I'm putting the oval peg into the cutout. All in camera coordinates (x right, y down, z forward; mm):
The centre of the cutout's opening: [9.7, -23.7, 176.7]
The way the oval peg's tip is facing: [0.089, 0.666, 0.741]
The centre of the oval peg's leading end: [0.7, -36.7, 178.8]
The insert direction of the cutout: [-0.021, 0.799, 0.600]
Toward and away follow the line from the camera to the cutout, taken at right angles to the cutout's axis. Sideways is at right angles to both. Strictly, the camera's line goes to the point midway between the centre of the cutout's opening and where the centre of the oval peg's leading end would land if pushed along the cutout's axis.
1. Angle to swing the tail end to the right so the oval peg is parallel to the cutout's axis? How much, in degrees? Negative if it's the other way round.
6
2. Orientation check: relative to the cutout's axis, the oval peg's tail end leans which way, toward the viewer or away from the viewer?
toward
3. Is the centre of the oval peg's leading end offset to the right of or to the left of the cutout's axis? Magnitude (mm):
left, 10 mm
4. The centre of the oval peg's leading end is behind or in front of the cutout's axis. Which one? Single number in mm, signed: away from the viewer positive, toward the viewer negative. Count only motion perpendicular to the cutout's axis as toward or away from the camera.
9
